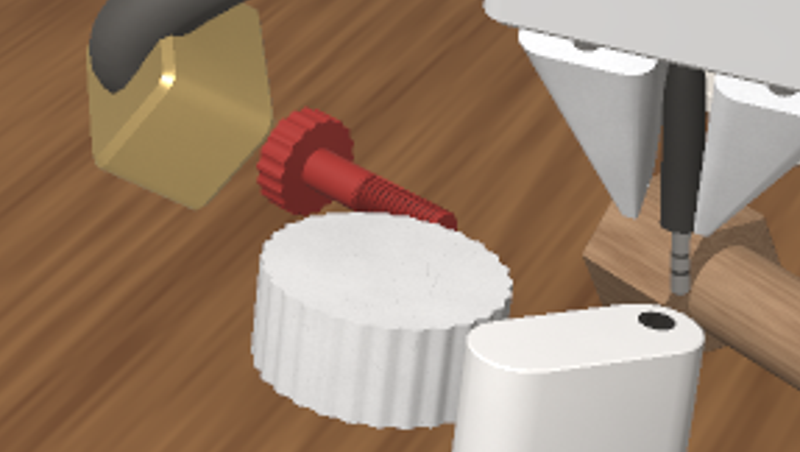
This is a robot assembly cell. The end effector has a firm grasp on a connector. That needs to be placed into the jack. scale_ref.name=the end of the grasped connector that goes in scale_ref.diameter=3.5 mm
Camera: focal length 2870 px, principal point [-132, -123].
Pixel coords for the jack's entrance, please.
[657, 321]
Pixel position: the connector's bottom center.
[679, 292]
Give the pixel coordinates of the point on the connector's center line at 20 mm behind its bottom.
[682, 195]
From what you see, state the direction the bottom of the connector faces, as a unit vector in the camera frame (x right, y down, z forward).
[0.06, 0.95, 0.30]
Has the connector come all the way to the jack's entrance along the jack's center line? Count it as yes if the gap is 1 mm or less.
No
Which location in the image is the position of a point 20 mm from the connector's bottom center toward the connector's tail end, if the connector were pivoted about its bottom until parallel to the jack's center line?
[694, 198]
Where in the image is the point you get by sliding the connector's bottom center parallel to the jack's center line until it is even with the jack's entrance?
[674, 323]
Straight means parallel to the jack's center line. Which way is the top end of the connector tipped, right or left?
It's tipped left.
